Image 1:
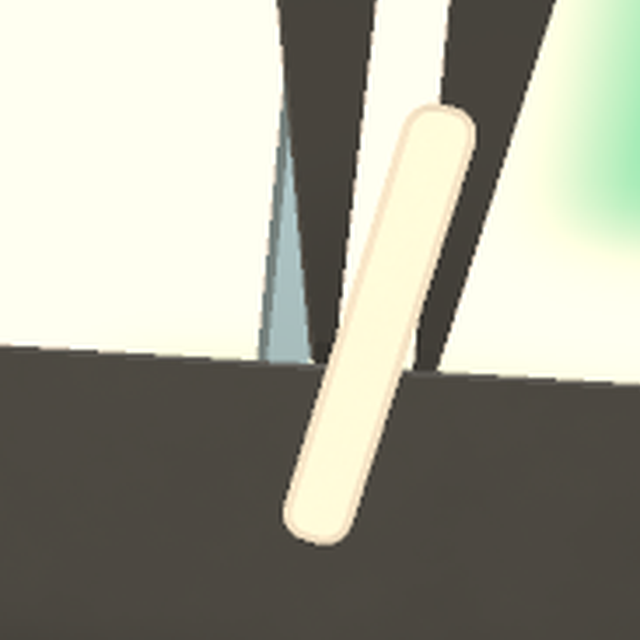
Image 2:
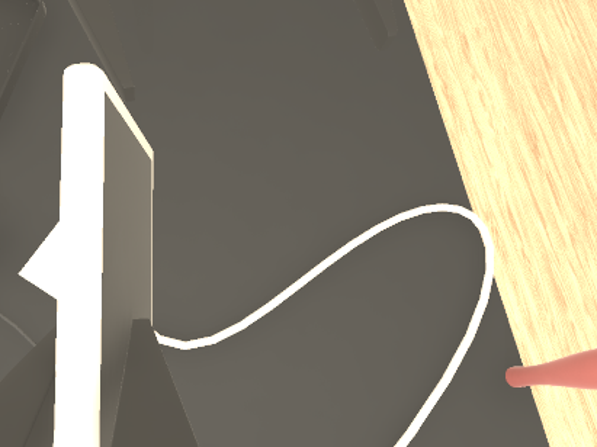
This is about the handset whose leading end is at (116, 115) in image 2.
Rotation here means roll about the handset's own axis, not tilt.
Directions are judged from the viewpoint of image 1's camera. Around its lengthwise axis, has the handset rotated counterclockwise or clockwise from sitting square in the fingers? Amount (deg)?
10.7° clockwise

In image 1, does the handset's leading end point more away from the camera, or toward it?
Toward

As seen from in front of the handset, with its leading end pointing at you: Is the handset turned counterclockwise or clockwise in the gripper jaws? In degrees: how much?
10.7° clockwise
